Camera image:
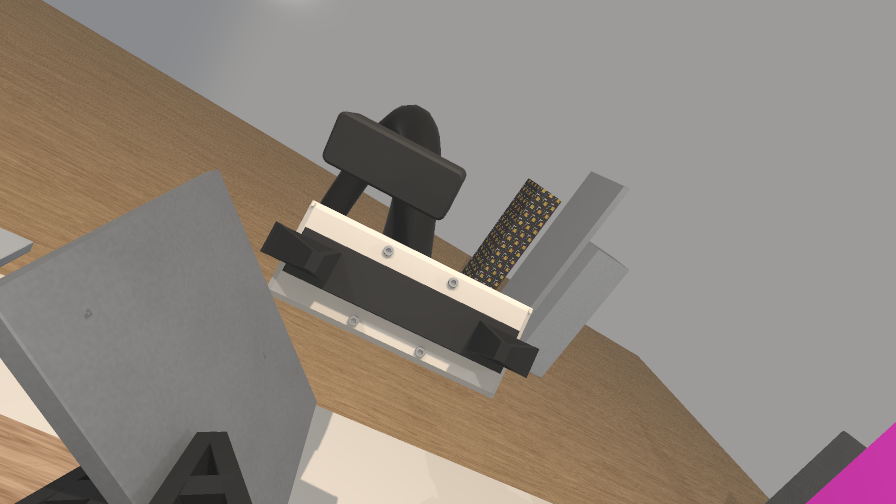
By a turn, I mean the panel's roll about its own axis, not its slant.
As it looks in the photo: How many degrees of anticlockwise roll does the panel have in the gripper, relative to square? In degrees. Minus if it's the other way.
14

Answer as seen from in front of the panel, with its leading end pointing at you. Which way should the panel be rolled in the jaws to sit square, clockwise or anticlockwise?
anticlockwise
